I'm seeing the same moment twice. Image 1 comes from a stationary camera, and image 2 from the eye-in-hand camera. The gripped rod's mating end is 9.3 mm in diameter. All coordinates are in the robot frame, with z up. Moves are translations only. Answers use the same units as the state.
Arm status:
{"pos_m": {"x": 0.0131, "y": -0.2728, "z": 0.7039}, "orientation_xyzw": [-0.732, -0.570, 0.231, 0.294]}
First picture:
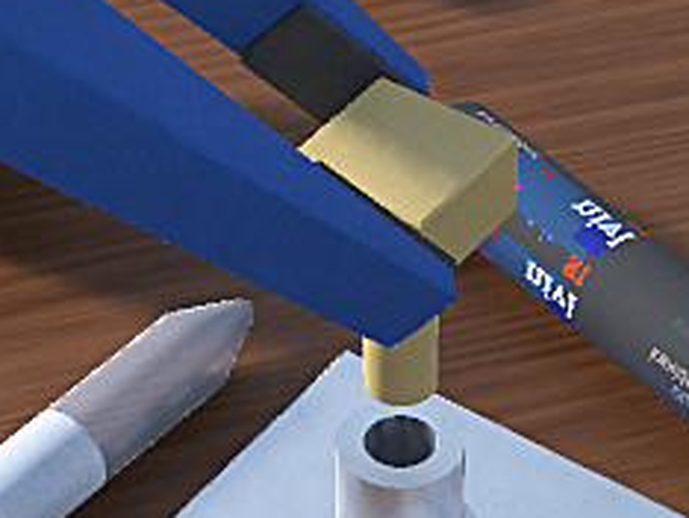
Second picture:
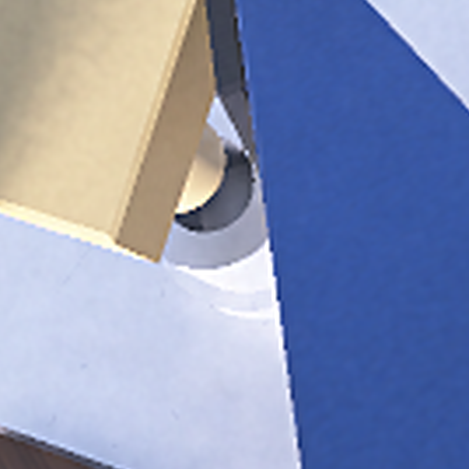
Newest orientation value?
[-0.732, -0.570, 0.231, 0.294]
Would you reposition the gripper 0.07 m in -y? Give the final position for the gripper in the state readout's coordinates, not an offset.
{"x": 0.0131, "y": -0.3428, "z": 0.7039}
